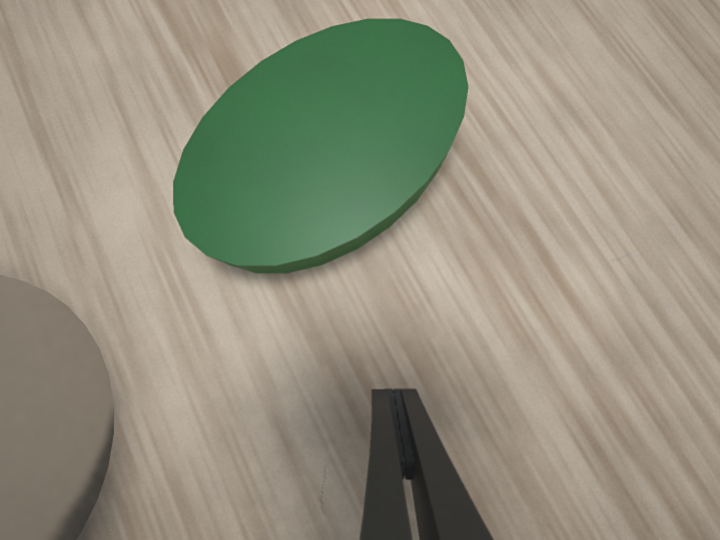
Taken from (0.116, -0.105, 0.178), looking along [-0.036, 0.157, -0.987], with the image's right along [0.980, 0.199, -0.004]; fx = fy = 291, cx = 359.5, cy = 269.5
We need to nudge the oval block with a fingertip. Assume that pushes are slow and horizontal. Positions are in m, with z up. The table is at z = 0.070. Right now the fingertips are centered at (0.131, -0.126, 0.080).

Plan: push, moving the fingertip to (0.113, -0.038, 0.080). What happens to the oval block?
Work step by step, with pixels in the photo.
The push goes from (393, 394) to (387, 136).
In the photo, it goes mostly up.
The center of mass is at (327, 146).
The push's line passes right of the center of mass.
Pushing up, right of the center of mass, turns it counterclockwise.
Answer: It slides, and turns counterclockwise by about 25° (seen from above).

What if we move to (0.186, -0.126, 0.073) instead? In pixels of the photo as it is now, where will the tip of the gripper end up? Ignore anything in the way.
(553, 424)

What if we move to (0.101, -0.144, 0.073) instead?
(293, 422)
